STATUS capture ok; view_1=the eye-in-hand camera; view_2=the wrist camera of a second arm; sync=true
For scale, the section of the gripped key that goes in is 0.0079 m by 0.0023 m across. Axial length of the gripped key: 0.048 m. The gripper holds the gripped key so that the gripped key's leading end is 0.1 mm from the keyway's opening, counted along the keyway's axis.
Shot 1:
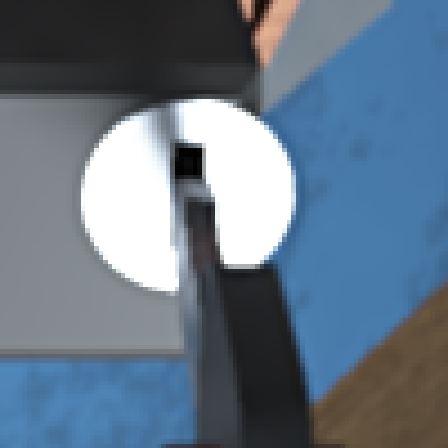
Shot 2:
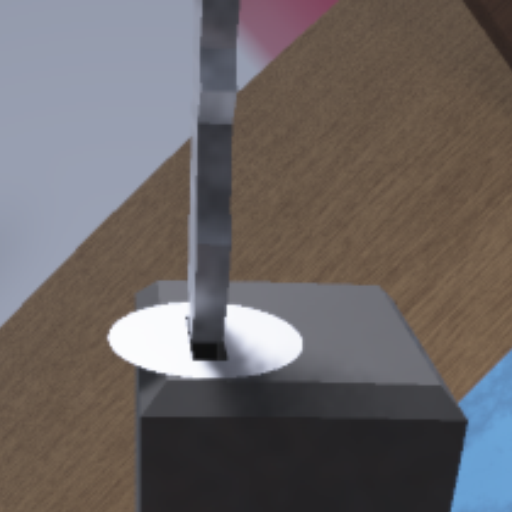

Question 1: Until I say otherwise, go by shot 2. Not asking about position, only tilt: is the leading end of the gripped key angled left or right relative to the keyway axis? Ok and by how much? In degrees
0 degrees
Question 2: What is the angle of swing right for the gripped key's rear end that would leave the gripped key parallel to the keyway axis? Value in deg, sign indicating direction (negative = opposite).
0
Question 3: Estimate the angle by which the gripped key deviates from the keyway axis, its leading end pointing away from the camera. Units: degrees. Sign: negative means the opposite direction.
0
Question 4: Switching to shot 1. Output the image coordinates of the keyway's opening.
(188, 197)
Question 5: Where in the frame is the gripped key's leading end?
(188, 198)
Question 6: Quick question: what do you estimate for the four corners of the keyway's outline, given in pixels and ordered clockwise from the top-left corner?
(171, 141), (209, 141), (203, 251), (167, 251)
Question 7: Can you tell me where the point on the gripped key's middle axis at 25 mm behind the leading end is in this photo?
(222, 384)
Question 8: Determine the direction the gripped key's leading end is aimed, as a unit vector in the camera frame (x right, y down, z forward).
[-0.02, -0.53, 0.85]
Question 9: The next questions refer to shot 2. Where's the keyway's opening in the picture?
(205, 337)
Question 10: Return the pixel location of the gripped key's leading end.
(205, 335)
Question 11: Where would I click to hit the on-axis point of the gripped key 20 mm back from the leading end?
(214, 58)
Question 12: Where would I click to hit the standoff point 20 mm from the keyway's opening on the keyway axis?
(214, 60)
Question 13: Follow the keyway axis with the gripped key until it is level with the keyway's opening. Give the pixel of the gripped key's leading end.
(205, 337)
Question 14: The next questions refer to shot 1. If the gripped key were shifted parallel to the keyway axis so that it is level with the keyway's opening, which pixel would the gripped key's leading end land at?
(188, 197)
